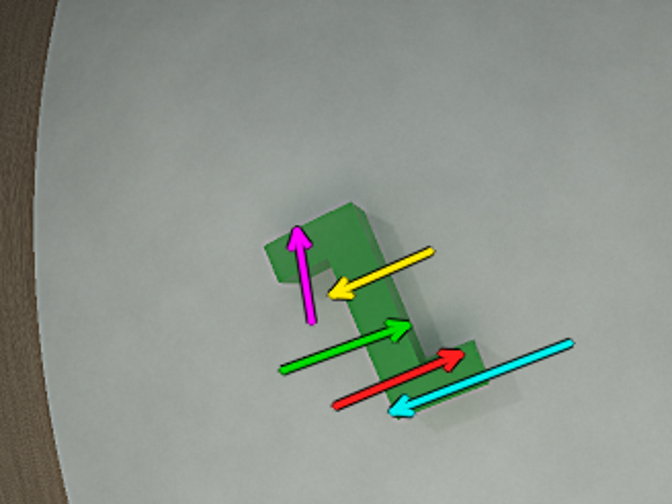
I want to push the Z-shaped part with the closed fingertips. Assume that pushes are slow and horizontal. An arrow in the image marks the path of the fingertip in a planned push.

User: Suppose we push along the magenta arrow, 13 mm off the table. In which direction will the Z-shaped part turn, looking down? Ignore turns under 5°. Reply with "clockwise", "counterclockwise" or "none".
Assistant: clockwise
